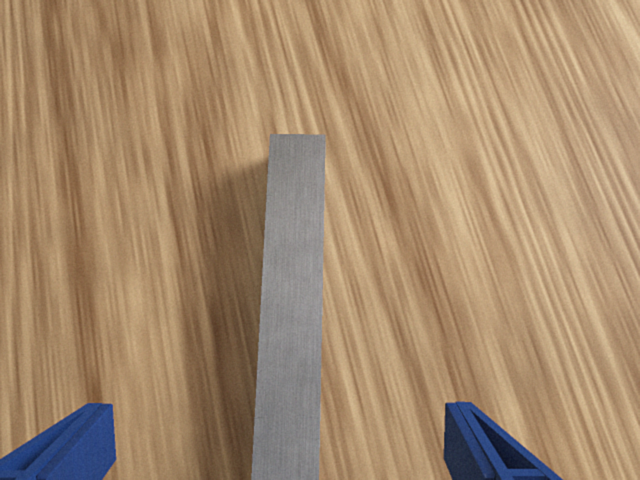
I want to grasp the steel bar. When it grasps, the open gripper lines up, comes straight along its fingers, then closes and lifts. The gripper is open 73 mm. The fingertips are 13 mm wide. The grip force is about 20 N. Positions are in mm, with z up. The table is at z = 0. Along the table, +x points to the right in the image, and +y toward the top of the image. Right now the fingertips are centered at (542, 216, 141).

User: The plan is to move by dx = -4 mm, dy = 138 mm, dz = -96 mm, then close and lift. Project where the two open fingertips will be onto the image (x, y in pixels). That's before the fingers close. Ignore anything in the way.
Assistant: (217, 111) and (370, 110)

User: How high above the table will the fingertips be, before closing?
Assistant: 44 mm

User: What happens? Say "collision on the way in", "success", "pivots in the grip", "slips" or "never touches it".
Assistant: never touches it

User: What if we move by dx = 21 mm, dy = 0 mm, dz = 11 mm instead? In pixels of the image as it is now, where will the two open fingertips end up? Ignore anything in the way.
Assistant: (196, 434) and (557, 433)

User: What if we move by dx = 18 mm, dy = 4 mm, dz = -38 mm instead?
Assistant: (226, 409) and (474, 409)

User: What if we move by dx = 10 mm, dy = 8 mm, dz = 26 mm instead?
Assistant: (119, 393) and (527, 391)
